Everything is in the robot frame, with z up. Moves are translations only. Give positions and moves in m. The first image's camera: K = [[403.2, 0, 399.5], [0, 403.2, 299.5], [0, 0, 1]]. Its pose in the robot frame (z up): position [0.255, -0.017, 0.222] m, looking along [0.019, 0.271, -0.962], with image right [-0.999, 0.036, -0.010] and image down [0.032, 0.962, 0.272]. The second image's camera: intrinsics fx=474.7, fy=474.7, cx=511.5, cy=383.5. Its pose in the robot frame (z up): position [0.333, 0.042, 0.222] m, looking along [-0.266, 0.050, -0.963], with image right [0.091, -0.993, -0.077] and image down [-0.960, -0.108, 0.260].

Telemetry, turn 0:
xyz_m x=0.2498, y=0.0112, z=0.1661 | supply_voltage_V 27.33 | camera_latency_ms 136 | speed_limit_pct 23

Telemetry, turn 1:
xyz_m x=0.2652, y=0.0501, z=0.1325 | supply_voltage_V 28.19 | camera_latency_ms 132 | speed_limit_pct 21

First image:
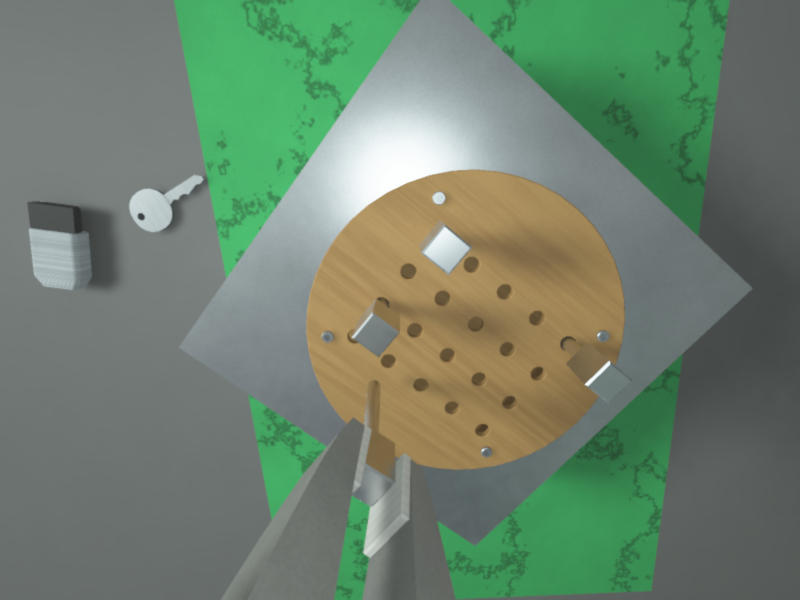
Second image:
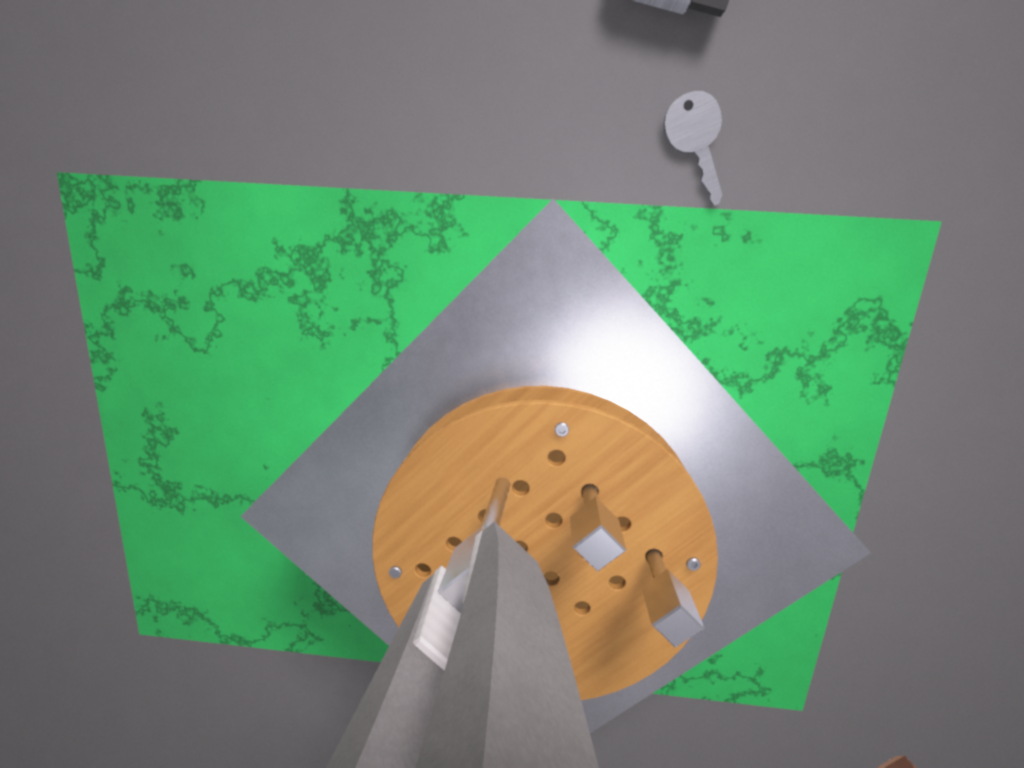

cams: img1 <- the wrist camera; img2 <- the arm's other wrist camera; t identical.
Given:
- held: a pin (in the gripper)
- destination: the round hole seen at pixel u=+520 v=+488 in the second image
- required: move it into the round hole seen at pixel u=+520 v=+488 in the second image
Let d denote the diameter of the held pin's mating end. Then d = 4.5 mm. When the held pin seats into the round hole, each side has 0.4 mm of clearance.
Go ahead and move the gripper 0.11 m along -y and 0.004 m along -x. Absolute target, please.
x=0.2612, y=-0.0599, z=0.1325
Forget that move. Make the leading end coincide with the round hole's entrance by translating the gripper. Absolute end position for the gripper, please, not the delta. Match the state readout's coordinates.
x=0.2602, y=0.0449, z=0.1242
